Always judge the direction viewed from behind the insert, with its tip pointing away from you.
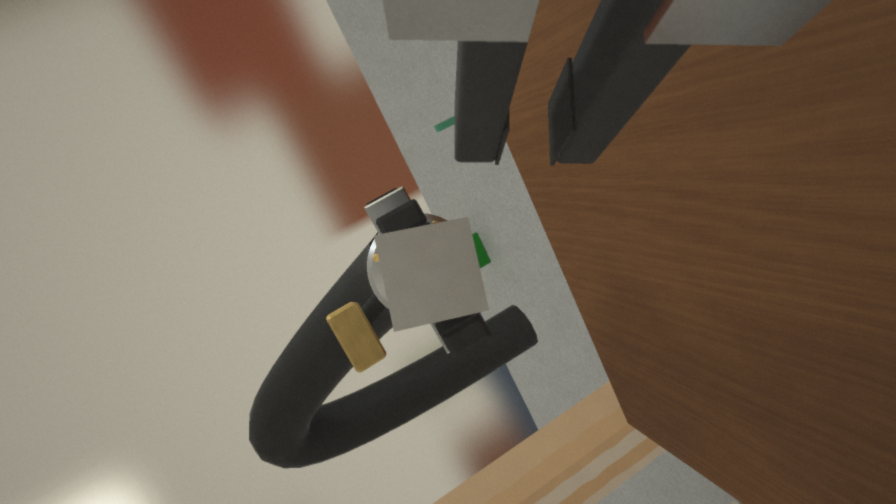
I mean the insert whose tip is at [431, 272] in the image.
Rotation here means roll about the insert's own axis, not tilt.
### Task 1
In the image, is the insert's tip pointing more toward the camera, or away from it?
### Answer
Toward
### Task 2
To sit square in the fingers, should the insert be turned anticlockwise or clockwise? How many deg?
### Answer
18° clockwise
